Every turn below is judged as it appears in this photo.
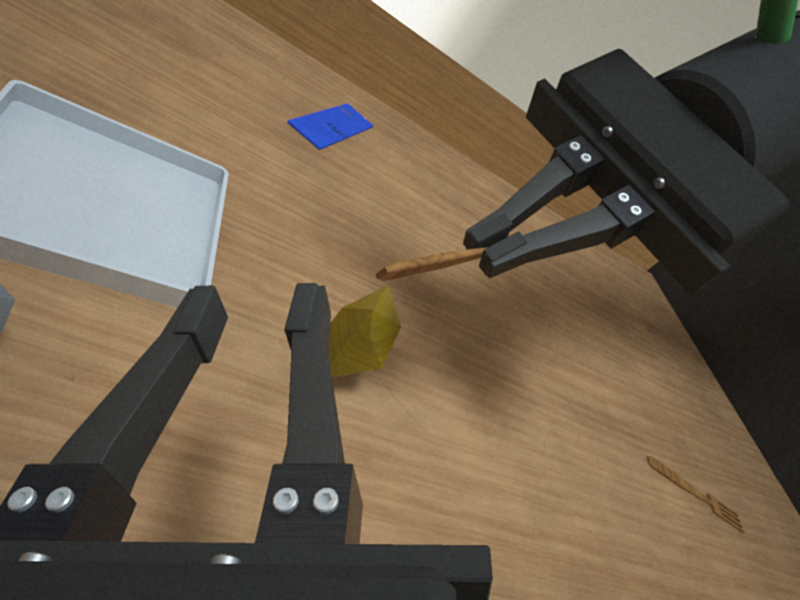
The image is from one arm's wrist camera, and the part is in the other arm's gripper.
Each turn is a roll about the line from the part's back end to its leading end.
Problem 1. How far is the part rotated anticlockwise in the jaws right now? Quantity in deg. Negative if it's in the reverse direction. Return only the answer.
-16
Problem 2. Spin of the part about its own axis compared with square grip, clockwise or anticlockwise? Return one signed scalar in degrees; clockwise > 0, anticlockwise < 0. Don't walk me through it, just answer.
16
